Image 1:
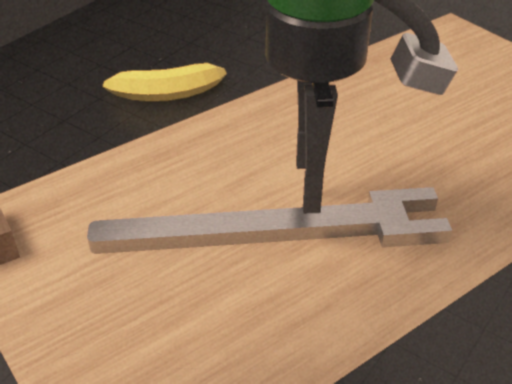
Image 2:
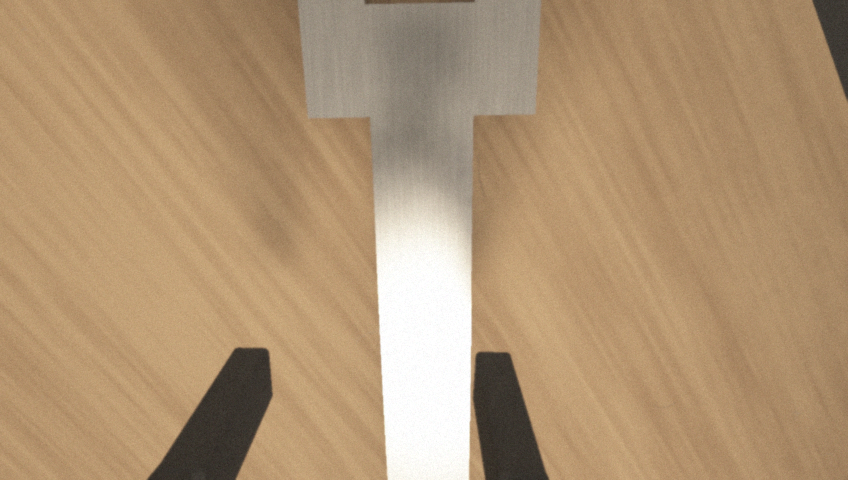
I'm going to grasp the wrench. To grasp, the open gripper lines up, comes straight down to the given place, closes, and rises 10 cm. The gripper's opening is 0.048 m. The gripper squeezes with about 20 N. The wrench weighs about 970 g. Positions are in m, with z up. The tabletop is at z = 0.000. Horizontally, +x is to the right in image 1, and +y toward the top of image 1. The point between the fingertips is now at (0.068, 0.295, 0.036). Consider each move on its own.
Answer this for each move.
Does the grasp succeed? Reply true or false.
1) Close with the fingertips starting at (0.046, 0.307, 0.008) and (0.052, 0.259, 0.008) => true
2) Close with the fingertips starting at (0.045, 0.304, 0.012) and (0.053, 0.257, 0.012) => true
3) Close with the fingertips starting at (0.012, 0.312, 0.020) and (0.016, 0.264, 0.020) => false
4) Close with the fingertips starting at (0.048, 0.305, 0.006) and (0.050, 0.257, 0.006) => true
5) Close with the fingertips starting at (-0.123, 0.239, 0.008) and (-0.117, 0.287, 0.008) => false
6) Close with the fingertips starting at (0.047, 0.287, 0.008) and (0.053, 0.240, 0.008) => false
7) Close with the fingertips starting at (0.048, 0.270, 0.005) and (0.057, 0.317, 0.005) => false
